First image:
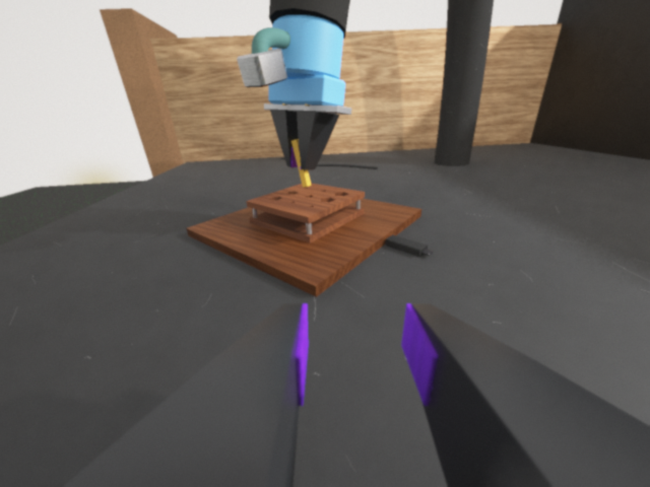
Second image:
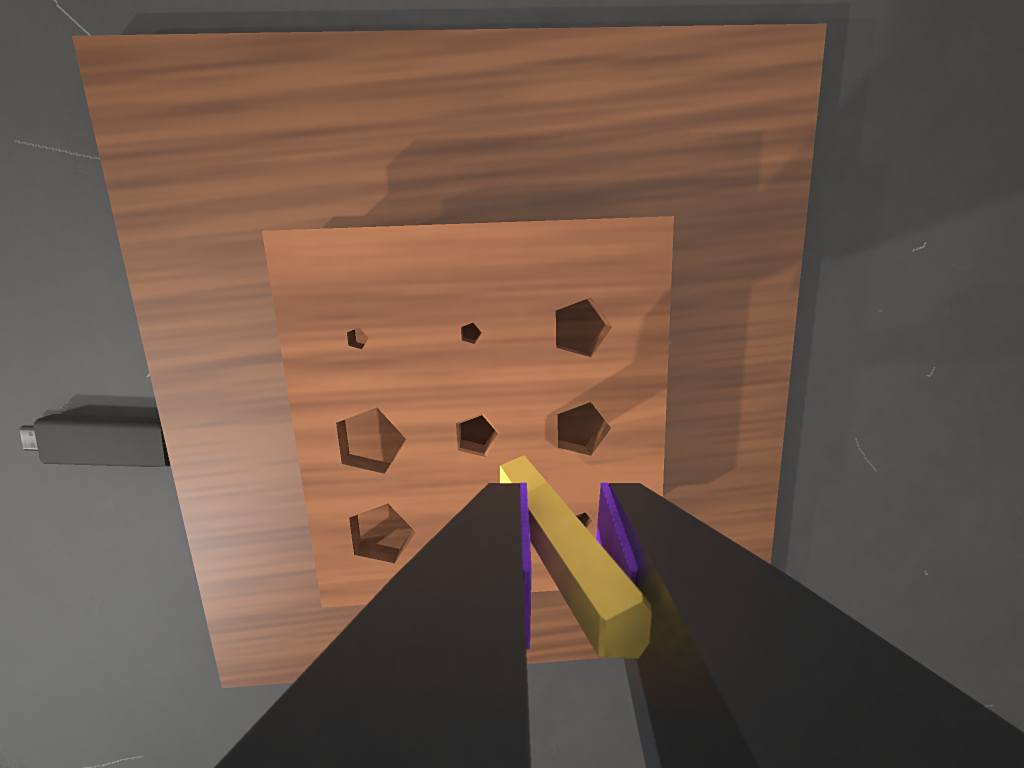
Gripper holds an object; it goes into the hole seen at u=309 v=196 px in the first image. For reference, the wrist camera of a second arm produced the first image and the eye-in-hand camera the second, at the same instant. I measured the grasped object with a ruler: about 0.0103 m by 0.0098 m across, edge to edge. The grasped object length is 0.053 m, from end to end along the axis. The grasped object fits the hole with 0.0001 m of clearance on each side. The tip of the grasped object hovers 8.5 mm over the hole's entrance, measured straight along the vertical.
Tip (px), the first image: (306, 186)
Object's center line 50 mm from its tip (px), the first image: (296, 142)
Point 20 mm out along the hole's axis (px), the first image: (307, 178)
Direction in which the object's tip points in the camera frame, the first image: [0.22, 0.93, 0.30]
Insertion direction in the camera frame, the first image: [0.04, 0.90, 0.44]
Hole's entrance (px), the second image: (476, 435)
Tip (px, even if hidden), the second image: (516, 474)
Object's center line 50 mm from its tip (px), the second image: (619, 616)
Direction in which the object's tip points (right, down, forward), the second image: [-0.28, -0.21, 0.94]
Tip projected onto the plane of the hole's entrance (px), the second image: (514, 461)
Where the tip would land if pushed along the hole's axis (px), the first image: (307, 193)

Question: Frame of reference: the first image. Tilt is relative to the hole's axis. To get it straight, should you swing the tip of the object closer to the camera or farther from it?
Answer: farther

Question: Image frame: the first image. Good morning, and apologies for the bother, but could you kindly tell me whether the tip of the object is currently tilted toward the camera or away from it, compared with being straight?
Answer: Toward

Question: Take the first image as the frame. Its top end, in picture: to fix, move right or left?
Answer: right

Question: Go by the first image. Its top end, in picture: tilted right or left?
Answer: left

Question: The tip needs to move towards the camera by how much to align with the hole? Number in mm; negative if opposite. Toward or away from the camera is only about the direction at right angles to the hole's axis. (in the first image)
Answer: 12

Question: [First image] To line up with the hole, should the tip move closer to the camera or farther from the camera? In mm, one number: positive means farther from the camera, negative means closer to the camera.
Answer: -12
